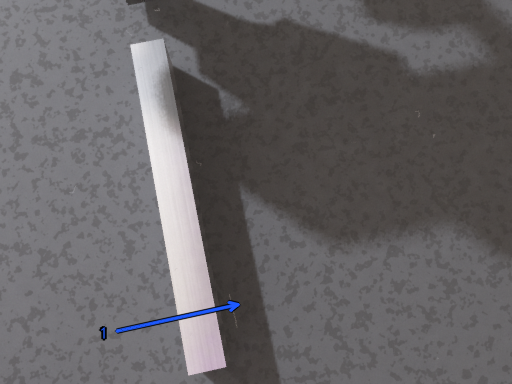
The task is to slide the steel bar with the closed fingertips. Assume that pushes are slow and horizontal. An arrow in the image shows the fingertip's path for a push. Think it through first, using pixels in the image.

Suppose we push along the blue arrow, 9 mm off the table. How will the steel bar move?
Center of mass: (179, 200)
Path: (117, 330) to (237, 304)
Looking along the push, its line passes 55 mm right of the center of mass.
Pushing on the right turns it counterclockwise.
Answer: It slides, and turns counterclockwise by about 20° (seen from above).
